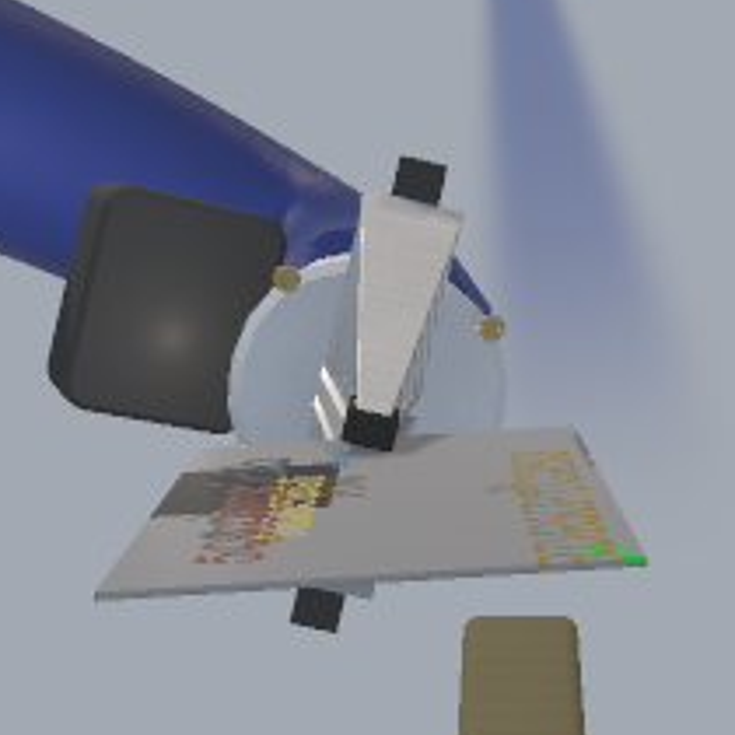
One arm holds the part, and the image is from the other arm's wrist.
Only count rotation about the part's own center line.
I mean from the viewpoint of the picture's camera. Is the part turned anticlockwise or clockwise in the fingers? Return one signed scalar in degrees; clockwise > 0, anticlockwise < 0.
-16.7
